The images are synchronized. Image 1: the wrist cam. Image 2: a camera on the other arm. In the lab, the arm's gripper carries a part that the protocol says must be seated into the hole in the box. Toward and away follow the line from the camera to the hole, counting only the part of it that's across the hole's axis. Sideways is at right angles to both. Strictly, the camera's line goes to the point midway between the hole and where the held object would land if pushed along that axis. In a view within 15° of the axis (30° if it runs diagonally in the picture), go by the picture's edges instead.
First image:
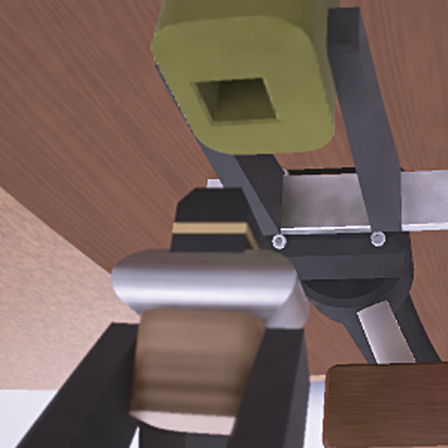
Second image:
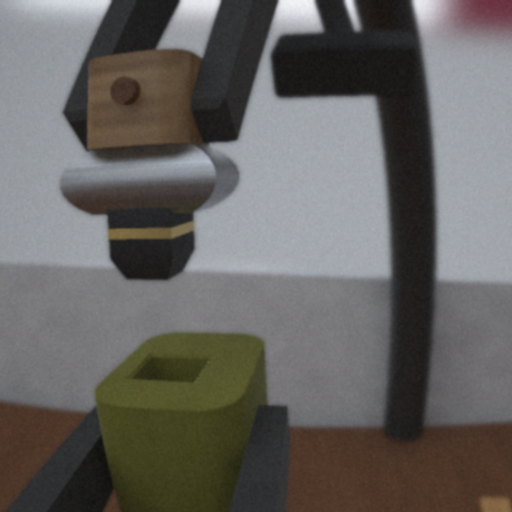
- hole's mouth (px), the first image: (236, 103)
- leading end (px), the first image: (223, 198)
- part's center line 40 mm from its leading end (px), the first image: (202, 412)
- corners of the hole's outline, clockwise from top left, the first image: (193, 84), (262, 79), (276, 121), (213, 124)
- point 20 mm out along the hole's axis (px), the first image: (224, 191)
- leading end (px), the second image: (155, 275)
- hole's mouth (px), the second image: (170, 366)
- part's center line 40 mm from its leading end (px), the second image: (150, 73)
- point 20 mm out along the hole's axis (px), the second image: (162, 274)
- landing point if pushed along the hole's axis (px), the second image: (164, 370)
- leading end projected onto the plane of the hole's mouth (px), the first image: (236, 110)

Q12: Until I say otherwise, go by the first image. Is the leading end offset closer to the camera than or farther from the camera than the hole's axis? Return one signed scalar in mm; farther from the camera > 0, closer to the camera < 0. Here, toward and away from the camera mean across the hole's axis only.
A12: 2.4

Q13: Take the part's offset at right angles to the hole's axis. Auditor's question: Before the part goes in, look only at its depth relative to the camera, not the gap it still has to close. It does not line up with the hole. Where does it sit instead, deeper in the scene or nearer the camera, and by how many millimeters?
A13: Deeper in the scene, 2.4 mm

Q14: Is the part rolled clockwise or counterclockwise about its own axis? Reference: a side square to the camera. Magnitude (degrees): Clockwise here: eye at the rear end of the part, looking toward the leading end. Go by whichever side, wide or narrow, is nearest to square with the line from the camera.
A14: counterclockwise, 17°

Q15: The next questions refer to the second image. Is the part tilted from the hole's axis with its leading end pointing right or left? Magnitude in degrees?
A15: 0°
